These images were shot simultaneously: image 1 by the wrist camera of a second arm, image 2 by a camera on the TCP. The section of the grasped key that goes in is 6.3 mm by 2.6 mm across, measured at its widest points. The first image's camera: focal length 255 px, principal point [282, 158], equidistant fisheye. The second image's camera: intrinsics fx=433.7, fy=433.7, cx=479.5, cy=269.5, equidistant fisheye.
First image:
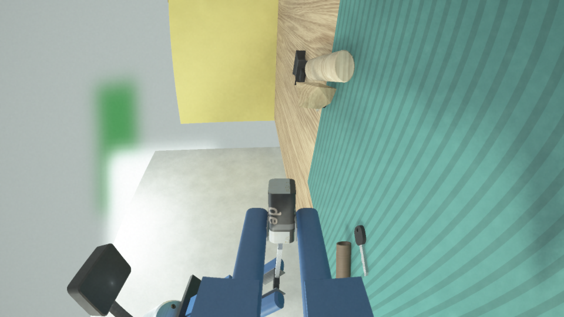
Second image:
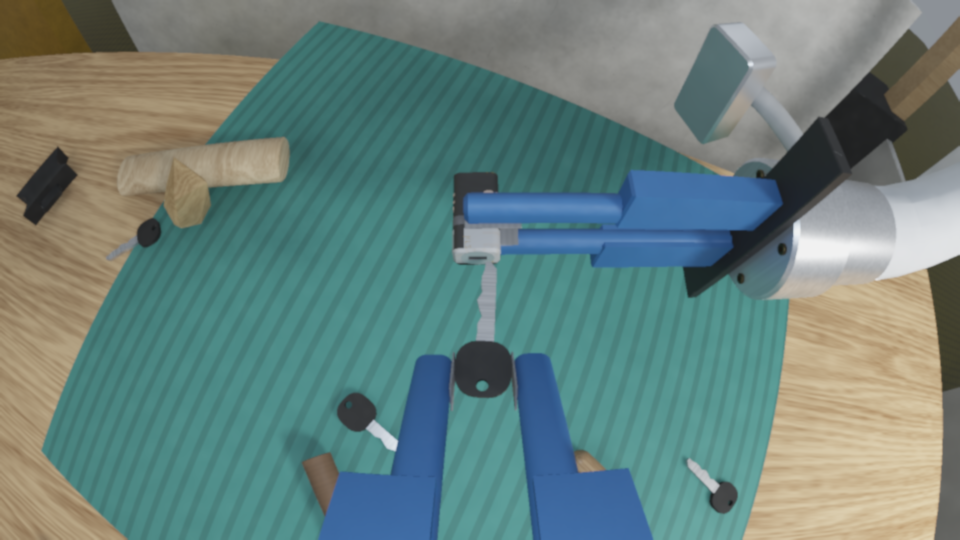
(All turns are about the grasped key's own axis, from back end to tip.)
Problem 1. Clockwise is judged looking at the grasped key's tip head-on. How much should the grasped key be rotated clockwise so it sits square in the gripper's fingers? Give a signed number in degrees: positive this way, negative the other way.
0.1
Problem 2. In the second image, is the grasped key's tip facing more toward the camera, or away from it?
away
